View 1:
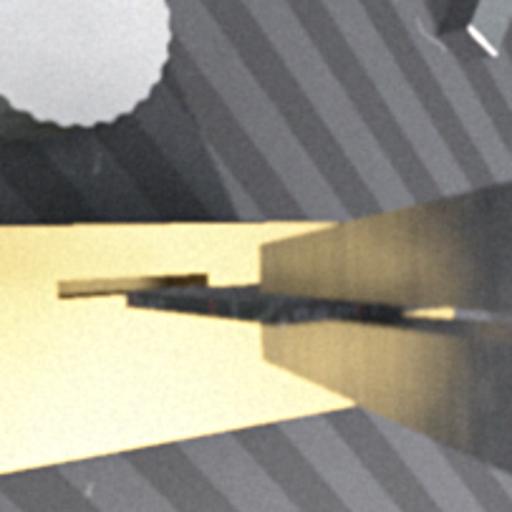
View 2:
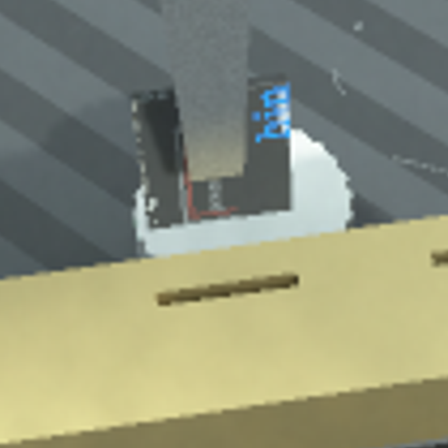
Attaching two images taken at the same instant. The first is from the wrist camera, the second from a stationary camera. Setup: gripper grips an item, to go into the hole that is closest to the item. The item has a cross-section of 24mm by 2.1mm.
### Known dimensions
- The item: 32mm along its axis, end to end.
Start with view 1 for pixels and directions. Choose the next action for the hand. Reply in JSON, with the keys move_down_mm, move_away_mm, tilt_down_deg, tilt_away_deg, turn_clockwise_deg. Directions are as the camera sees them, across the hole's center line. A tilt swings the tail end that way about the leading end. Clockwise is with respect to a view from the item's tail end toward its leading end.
{"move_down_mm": -0.3, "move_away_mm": 0.2, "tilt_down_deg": 0, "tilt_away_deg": 0, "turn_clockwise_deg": 0}
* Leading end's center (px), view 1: [210, 293]
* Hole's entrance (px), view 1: [137, 285]
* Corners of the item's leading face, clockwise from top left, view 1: [124, 291], [284, 280], [285, 295], [124, 308]
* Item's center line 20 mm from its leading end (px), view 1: [303, 300]
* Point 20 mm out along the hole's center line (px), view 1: [206, 290]
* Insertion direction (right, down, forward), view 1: [-0.62, 0.03, 0.79]
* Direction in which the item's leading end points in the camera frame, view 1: [-0.62, 0.03, 0.79]
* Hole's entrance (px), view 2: [227, 289]
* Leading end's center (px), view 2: [220, 215]
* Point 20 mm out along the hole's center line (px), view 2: [221, 219]
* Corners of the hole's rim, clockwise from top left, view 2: [155, 293], [296, 272], [299, 286], [157, 306]
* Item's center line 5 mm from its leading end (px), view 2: [218, 197]
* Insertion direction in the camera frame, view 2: [0.02, 0.60, 0.80]
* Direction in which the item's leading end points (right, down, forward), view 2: [0.02, 0.60, 0.80]
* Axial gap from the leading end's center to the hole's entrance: 21.4 mm
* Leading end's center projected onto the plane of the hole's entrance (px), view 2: [226, 290]
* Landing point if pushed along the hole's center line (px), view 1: [135, 287]

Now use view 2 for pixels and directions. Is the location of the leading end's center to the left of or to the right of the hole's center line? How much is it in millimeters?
0.2 mm left
